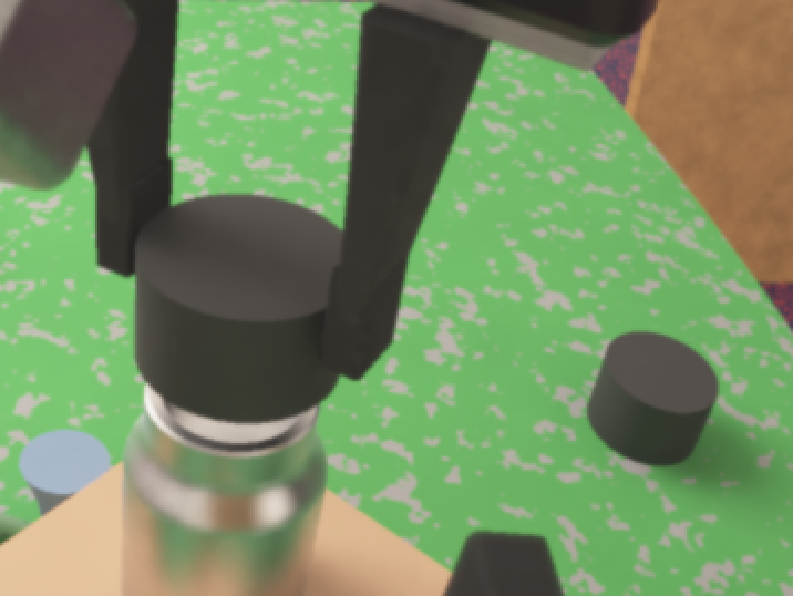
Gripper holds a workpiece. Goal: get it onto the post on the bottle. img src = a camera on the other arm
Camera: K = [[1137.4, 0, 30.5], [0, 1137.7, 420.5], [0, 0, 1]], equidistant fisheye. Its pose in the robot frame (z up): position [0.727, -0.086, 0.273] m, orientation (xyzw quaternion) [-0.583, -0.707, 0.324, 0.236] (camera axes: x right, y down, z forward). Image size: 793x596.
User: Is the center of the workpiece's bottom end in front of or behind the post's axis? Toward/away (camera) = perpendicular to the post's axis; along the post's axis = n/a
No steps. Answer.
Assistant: In front
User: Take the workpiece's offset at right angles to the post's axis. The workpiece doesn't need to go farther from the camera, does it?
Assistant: Yes, it does.
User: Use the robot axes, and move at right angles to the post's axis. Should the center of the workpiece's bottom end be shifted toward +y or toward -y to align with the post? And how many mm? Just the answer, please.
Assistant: -y, 0.5 mm
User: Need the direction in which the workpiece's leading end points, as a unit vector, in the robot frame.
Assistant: [0.00, 0.00, -1.00]
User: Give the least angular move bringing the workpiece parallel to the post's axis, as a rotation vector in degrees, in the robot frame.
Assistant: [0, 0, 0]
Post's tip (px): (232, 392)
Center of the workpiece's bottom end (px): (238, 353)
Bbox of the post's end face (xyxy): [148, 339, 316, 451]
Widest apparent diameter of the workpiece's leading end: 209 px
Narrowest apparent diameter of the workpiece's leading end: 133 px
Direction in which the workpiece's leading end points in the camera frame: [0.04, 0.73, 0.68]
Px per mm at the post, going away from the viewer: 2.6
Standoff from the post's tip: 17.6 mm
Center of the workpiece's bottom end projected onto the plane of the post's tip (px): (233, 408)
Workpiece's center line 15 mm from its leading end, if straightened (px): (243, 302)
